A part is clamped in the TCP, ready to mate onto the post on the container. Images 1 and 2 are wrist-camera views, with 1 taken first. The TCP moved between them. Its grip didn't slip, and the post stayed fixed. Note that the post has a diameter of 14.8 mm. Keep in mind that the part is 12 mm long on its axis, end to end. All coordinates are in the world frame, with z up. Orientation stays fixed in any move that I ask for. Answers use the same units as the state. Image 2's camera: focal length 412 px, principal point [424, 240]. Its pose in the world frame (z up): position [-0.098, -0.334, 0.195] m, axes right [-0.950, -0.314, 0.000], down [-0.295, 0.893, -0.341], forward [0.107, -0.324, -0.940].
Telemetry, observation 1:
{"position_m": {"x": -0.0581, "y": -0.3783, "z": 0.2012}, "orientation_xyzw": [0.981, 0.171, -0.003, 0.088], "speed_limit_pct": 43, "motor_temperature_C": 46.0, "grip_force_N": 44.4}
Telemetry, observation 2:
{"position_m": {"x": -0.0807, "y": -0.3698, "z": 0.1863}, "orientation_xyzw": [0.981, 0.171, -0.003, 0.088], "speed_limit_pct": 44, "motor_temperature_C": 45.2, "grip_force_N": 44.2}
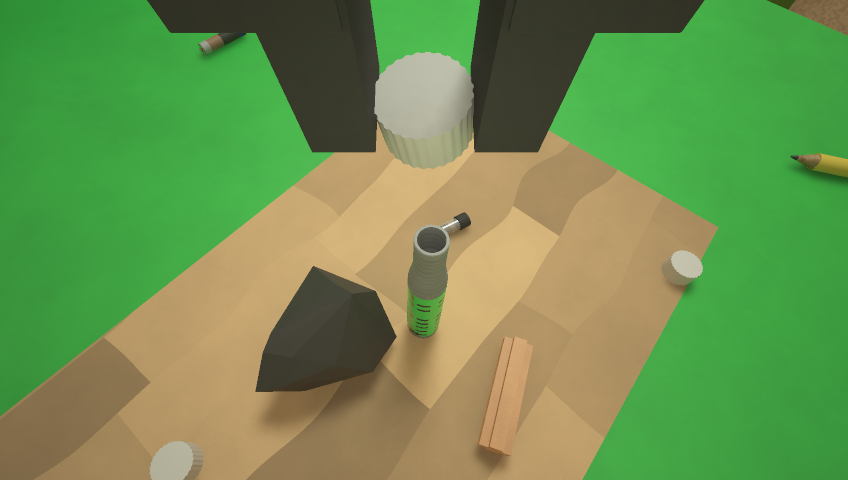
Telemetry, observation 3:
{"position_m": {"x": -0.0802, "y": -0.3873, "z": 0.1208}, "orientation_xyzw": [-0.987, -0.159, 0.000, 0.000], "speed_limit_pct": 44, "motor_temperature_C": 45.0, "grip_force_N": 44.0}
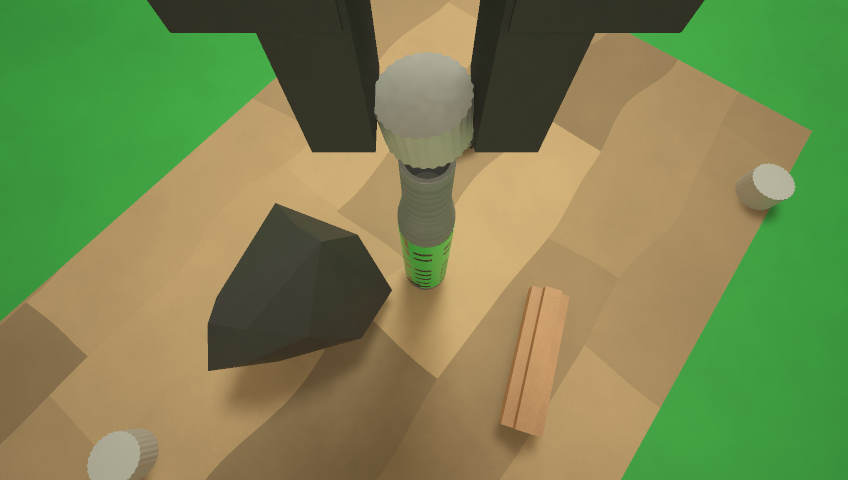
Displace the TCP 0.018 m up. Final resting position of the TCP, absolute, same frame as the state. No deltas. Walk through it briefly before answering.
Now at {"x": -0.0802, "y": -0.3873, "z": 0.1208}
Move by {"x": 0.0000, "y": 0.0000, "z": 0.0180}
x: -0.0802 + 0.0000 = -0.0802
y: -0.3873 + 0.0000 = -0.3873
z: 0.1208 + 0.0180 = 0.1388
Answer: {"x": -0.0802, "y": -0.3873, "z": 0.1388}
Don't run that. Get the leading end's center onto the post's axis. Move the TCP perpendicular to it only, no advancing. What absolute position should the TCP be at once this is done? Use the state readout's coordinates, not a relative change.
{"x": -0.0802, "y": -0.3865, "z": 0.1208}
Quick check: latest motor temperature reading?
45.0 C
